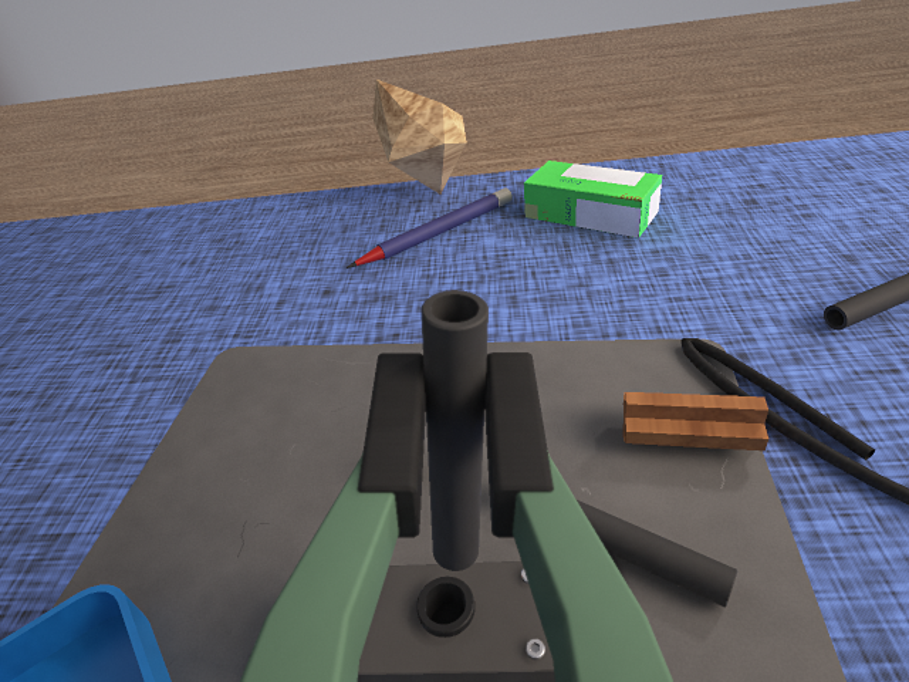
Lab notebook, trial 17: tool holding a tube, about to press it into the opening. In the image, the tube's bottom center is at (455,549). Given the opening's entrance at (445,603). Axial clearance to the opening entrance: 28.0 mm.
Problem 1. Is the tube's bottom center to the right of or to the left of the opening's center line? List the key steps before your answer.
Bottom at (455,549), opening at (445,603)
Gap along the axis ≈ 28.0 mm
Pushed straight in, it lands at (466,601)
Its miss has a component of 21.5 px to the right
Scale that way ≈ 3.37 px/mm
Offset = 21.5 / 3.37 = 6.4 mm
Answer: Right

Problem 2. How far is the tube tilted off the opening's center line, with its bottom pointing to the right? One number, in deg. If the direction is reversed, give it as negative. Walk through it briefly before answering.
Bottom at (455,549)
50 mm back along its center line: (455,420)
If it were straight, that would be at (428,422)
The difference has a component of 26.3 px to the right
At about 4.66 px/mm, that's 26.3 / 4.66 = 5.6 mm
Its top leans asin(5.6 / 50) = 6° that way, so its bottom points to the left
Answer: -6

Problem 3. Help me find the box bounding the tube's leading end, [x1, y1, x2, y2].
[432, 529, 478, 571]

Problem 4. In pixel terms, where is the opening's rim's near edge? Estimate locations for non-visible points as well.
(449,623)

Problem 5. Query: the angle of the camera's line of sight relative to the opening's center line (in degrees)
28°

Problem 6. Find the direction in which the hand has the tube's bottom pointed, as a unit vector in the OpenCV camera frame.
[0.00, 0.78, 0.63]

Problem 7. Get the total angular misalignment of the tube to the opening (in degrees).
7°
